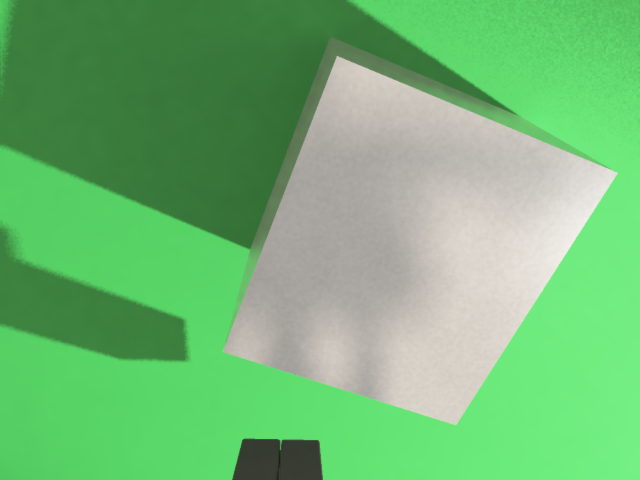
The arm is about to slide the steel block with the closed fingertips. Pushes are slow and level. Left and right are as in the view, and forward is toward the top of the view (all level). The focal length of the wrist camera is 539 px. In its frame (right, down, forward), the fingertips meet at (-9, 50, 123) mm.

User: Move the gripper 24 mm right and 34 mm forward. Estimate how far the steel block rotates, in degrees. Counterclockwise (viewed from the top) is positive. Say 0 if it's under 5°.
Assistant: 16
